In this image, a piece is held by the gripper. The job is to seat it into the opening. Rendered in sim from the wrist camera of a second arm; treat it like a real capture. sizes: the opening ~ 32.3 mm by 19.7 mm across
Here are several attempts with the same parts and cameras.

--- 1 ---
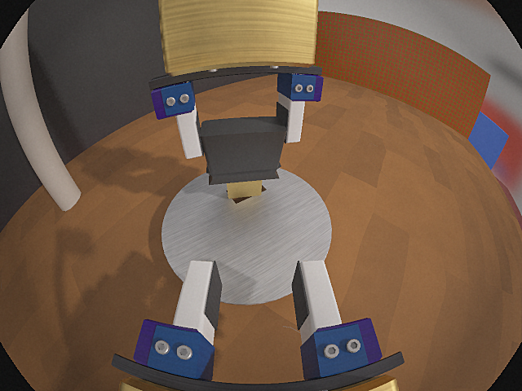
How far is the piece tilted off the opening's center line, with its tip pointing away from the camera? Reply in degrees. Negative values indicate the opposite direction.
2.0

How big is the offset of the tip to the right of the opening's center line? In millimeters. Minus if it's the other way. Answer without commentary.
-2.3

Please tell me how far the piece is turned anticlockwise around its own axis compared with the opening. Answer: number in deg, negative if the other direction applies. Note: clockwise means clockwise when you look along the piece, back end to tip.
-23.4

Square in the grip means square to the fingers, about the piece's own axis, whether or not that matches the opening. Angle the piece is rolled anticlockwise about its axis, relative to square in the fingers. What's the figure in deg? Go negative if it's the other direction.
-6.1

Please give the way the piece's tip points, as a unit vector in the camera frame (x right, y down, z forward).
[-0.05, 0.68, 0.74]

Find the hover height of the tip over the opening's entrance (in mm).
0.8

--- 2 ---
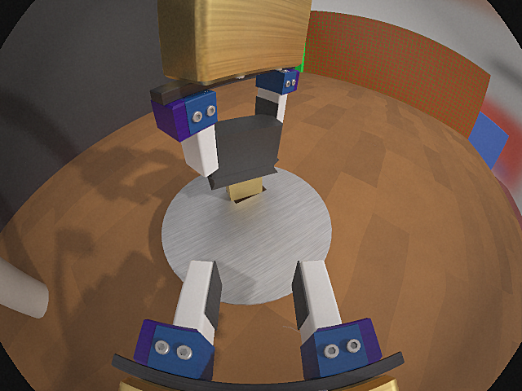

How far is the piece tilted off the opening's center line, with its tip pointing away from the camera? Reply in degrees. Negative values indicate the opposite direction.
0.0

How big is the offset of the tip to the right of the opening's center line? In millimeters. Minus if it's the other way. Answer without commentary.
-2.4

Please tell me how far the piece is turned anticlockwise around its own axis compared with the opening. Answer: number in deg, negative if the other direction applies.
-10.2

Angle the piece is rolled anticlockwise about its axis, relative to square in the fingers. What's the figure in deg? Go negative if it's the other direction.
-28.4

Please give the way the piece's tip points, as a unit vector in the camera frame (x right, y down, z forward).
[-0.01, 0.70, 0.71]

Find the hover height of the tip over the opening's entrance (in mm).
0.1

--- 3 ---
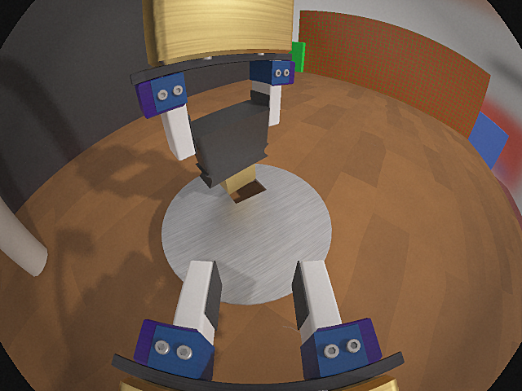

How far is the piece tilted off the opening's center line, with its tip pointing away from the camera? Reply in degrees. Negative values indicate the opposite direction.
4.9

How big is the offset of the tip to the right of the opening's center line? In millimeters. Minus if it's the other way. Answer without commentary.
-7.3

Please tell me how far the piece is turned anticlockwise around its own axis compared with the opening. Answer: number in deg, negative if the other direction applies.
6.0

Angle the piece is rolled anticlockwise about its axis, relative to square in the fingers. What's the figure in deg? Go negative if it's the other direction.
0.1

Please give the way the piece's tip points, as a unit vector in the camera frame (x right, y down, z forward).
[0.02, 0.63, 0.77]

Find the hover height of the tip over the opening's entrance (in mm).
8.4
